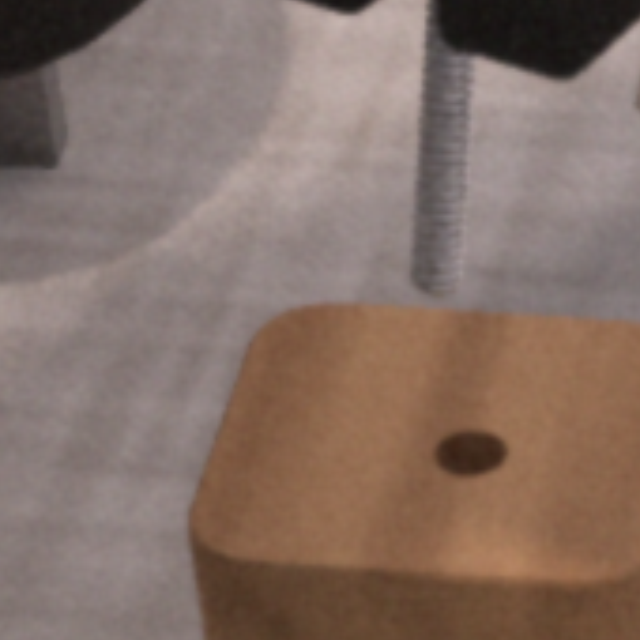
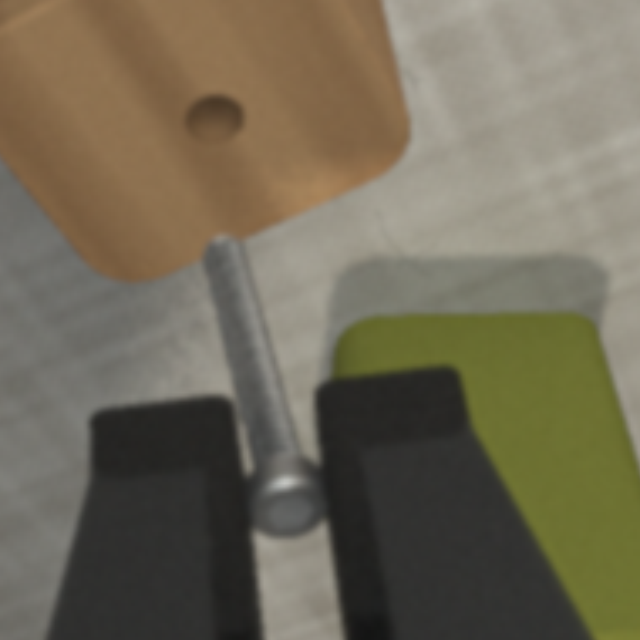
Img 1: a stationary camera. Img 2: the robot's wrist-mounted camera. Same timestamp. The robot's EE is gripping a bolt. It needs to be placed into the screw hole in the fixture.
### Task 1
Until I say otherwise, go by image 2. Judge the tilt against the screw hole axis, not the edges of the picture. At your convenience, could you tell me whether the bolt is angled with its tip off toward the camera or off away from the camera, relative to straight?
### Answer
Away
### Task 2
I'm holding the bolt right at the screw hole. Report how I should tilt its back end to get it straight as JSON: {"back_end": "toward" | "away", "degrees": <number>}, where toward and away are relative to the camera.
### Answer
{"back_end": "away", "degrees": 6}
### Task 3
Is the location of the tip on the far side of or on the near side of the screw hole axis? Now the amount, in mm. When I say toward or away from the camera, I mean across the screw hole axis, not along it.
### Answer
Far side, 1.2 mm
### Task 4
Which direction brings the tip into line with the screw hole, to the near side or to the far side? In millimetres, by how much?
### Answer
Near side, 1.2 mm
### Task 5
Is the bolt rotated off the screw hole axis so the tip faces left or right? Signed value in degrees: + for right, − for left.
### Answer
-5
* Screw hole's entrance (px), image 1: (470, 453)
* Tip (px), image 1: (435, 282)
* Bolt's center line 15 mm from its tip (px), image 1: (450, 51)
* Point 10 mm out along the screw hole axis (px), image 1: (457, 315)
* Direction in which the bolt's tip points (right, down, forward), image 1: [-0.18, 0.77, 0.61]
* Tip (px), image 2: (223, 252)
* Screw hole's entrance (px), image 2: (215, 119)
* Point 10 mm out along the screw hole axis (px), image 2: (225, 209)
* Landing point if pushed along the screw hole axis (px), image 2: (210, 133)
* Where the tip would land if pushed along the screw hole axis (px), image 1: (453, 462)
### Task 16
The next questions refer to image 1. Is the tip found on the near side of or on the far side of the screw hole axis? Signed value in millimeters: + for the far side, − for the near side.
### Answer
-0.7
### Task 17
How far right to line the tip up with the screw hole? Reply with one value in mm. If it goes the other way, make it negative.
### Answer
1.1
